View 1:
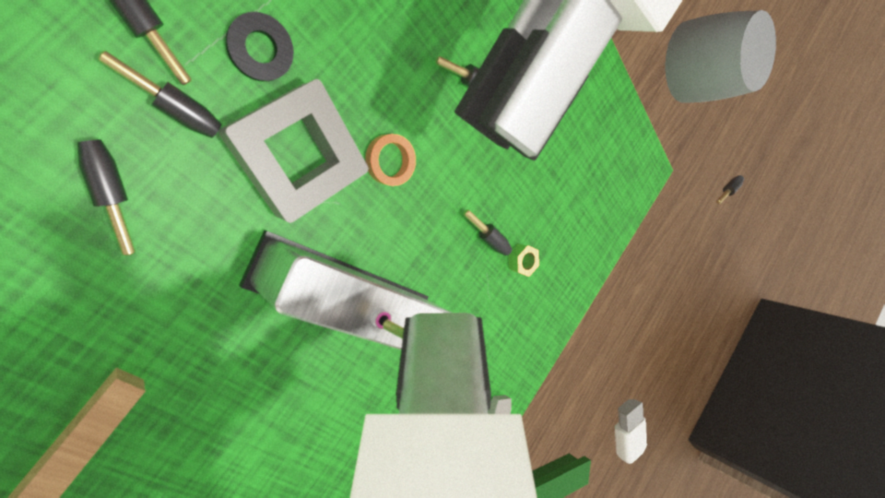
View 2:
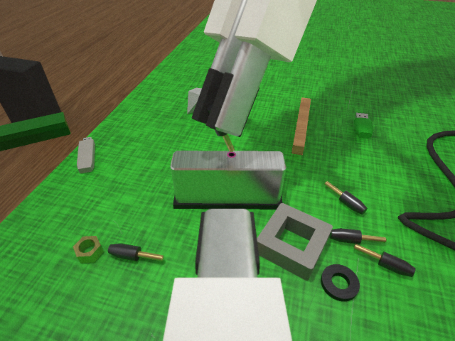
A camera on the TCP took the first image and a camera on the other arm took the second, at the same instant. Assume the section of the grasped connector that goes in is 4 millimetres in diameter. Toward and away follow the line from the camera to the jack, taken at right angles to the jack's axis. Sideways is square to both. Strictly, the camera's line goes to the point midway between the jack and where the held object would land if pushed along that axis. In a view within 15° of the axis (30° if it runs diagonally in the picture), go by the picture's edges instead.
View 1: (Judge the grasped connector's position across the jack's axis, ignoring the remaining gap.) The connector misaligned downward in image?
Yes
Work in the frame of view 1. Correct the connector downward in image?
No
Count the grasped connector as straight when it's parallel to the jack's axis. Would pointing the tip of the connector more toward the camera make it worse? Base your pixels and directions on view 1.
Yes
